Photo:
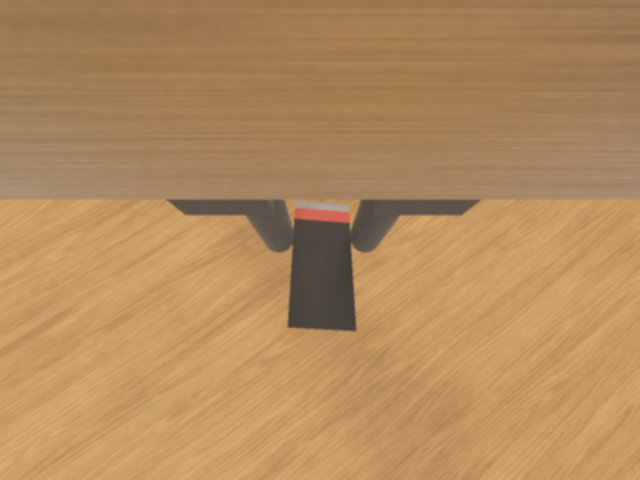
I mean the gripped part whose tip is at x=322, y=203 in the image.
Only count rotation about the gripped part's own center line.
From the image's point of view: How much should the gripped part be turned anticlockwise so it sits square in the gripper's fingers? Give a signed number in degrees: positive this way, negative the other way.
+7
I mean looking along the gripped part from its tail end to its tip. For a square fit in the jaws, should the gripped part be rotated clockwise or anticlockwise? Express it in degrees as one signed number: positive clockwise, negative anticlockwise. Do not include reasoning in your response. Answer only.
-7
